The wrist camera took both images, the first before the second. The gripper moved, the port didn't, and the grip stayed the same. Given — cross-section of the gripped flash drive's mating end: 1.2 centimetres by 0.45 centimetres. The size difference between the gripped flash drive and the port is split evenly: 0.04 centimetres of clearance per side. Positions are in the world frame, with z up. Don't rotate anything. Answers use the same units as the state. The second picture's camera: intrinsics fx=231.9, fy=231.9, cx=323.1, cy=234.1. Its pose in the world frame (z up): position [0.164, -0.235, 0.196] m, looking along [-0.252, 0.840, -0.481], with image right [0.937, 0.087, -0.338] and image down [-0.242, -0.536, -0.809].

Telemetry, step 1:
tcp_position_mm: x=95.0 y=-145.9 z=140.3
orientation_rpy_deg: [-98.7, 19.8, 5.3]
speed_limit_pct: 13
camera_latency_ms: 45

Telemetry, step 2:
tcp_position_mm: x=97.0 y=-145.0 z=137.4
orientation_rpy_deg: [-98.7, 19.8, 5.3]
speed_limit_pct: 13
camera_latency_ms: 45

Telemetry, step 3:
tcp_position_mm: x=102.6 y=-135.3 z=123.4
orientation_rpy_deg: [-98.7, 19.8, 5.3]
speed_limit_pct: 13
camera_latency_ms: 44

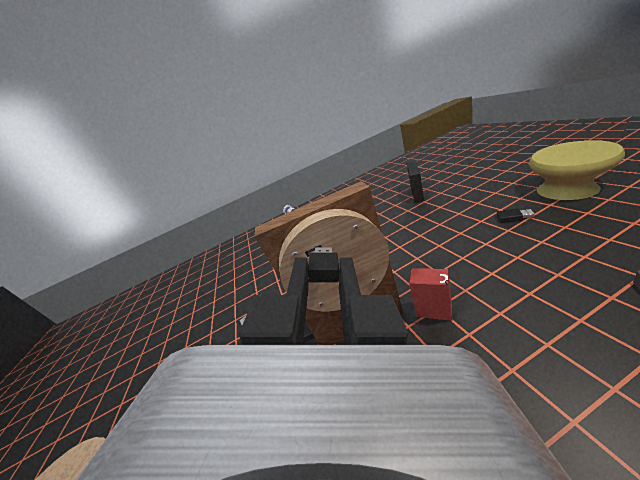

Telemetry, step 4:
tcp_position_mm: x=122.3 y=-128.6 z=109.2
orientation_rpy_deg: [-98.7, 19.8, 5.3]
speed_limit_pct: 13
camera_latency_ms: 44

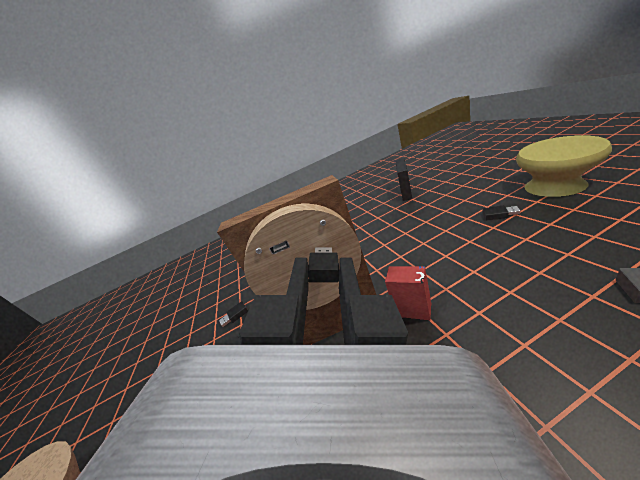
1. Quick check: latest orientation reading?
[-98.7, 19.8, 5.3]

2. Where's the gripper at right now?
x=122.3 y=-128.6 z=109.2

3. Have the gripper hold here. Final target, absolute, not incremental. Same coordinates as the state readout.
x=122.3 y=-128.6 z=109.2
